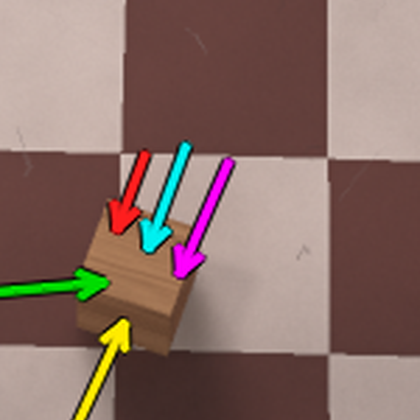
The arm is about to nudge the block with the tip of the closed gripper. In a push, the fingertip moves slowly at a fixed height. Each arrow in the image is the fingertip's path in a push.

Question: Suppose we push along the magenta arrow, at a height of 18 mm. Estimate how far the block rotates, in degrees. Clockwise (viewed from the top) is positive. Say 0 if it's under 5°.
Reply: 54
